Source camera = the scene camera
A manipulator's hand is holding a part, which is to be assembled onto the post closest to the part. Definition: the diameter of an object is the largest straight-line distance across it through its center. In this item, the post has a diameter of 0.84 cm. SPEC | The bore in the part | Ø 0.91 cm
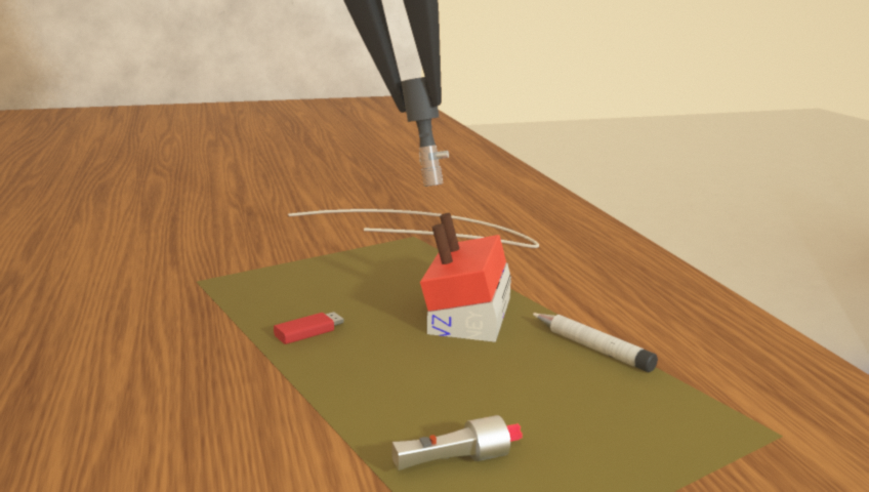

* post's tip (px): (445, 214)
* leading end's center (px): (433, 184)
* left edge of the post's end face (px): (439, 216)
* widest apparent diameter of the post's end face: 11 px
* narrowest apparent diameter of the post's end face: 3 px
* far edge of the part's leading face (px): (433, 184)
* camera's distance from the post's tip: 57.2 cm
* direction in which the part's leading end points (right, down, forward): [0.15, 0.97, 0.17]
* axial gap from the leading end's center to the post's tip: 0.0236 m
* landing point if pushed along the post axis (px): (441, 215)
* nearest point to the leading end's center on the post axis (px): (436, 184)
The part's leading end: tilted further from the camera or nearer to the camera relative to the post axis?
nearer
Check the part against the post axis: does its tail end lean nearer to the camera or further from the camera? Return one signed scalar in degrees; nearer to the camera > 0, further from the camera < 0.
-7.4
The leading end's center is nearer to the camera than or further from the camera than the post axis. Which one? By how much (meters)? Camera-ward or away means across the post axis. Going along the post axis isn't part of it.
Can't tell exactly from this view: somewhere between 0.0020 m nearer and 0.0120 m further. A closer look or another angle would help.
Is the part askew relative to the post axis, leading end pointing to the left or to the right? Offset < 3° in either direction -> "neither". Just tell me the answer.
left
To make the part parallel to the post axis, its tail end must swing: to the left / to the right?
left
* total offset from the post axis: 0.0029 m
